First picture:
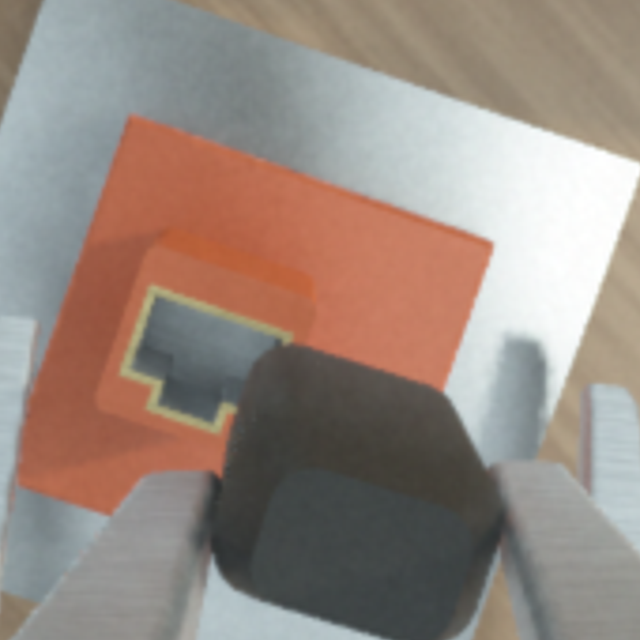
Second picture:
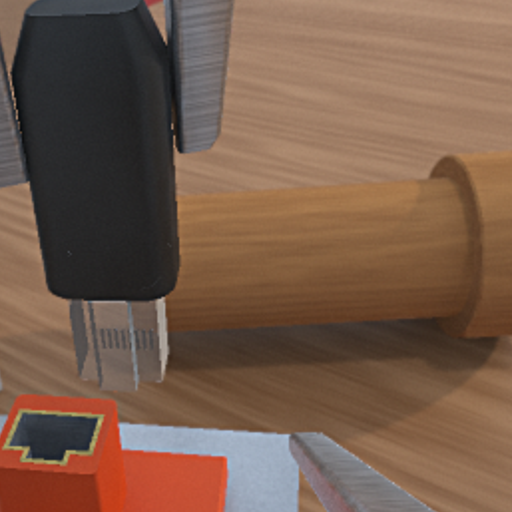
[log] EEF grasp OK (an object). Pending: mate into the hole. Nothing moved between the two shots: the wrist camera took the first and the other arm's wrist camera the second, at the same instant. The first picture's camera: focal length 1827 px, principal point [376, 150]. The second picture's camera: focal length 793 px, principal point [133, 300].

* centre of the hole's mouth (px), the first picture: [206, 354]
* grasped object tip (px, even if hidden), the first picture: [337, 400]
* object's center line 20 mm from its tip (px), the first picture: [345, 449]
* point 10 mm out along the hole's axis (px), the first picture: [201, 372]
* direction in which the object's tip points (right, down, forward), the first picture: [-0.05, -0.04, 1.00]
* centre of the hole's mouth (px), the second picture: [54, 431]
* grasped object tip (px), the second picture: [124, 366]
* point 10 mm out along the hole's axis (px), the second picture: [44, 380]
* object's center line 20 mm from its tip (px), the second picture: [110, 244]
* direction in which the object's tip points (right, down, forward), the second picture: [0.08, 0.82, 0.57]
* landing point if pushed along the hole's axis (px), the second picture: [131, 428]
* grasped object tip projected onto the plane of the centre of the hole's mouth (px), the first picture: [333, 376]
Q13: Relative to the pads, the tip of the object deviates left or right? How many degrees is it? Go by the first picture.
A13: 1.8° left
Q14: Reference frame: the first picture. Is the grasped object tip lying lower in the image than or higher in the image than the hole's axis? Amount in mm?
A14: 2 mm lower
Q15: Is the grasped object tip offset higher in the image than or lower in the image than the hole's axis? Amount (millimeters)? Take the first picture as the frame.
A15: 2 mm lower
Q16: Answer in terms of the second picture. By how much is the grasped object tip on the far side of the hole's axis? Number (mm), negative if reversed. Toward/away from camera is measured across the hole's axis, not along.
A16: -2
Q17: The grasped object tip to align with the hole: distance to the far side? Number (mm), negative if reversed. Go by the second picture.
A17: 2
